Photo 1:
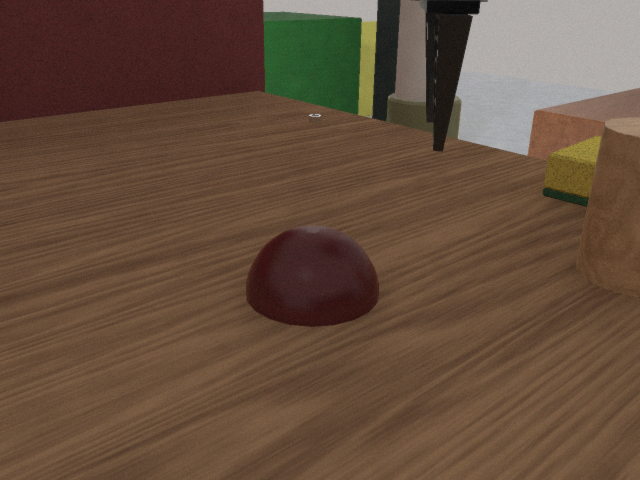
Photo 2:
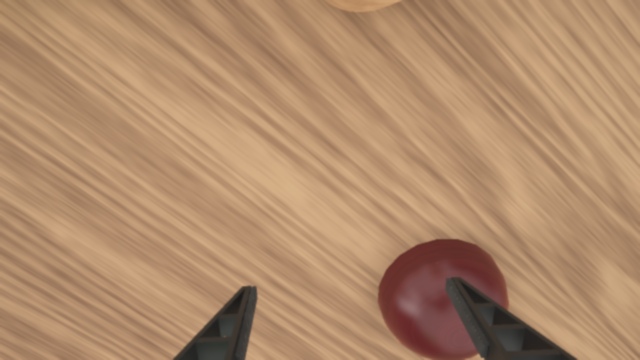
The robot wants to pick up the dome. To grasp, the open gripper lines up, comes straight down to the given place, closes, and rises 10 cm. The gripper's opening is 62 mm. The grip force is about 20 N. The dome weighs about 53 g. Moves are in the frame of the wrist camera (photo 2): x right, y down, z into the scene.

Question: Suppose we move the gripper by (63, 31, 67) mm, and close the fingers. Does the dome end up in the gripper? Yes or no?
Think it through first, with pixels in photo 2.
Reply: Open fingertips: (403, 314) and (526, 308)
Their height above the table: 22 mm
Way in: a finger hits the dome at (402, 317).
Answer: No

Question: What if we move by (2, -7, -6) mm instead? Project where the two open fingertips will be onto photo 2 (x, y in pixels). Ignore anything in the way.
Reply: (259, 275) and (456, 267)

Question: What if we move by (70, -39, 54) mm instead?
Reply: (424, 174) and (556, 169)

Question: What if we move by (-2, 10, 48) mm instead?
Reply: (270, 282) and (406, 276)

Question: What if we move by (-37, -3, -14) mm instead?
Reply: (122, 295) and (333, 286)
